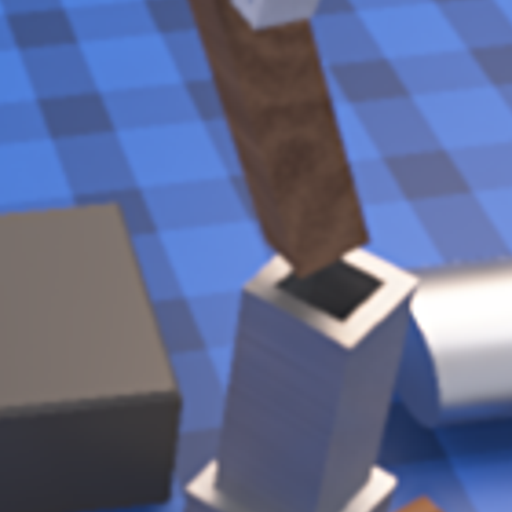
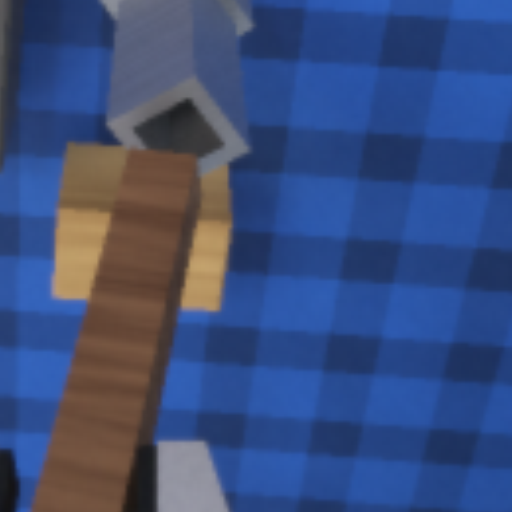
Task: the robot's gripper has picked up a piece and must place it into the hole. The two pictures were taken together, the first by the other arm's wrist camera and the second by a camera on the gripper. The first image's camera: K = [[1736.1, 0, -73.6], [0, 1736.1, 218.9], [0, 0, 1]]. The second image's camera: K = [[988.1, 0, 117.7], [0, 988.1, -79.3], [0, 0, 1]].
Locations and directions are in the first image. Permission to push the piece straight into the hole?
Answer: No. Tilt the piece's tail end 21° right, pivoting on its tip. Turn it 29° counterclockwise, as seen from its tail end. Shift the piece 2.0 mm right. Then slide it straight in.
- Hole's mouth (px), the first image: (330, 283)
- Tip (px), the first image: (317, 242)
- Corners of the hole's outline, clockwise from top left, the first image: (272, 285), (318, 245), (388, 281), (343, 324)
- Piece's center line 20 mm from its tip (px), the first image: (265, 70)
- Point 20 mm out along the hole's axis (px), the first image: (362, 120)
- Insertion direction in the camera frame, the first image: [0.01, 0.75, 0.66]
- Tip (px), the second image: (166, 171)
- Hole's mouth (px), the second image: (178, 137)
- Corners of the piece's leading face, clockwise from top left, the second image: (129, 147), (196, 155), (202, 195), (138, 187)
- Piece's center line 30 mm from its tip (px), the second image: (102, 445)
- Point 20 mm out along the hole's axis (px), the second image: (180, 259)
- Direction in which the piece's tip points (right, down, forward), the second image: [0.23, -0.65, 0.72]
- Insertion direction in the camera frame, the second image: [0.05, -0.40, 0.91]
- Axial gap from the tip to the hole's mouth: 4.6 mm
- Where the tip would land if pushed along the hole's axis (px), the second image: (166, 147)
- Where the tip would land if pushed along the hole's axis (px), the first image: (310, 276)
